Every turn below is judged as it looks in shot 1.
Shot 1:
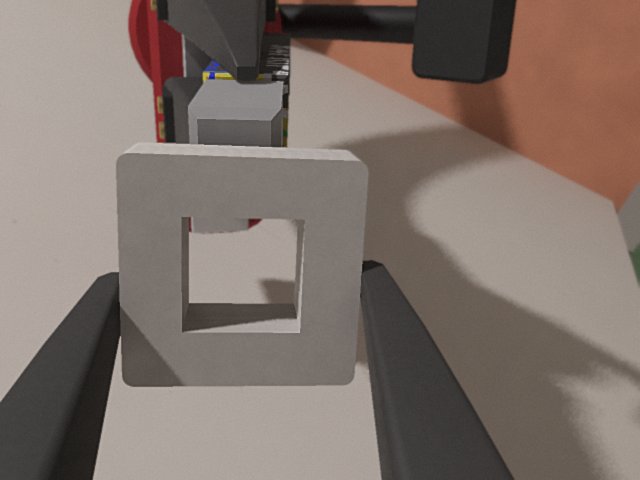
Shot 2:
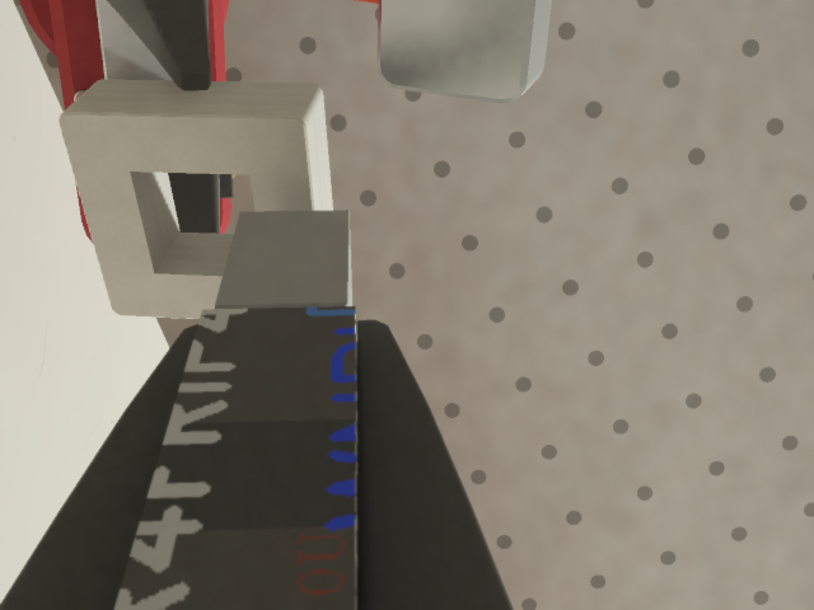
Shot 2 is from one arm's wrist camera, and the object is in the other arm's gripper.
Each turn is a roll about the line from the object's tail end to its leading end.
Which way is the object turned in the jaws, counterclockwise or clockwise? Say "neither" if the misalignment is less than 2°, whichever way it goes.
clockwise
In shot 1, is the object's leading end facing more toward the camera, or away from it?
away
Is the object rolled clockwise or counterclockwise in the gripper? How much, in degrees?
5.0° clockwise
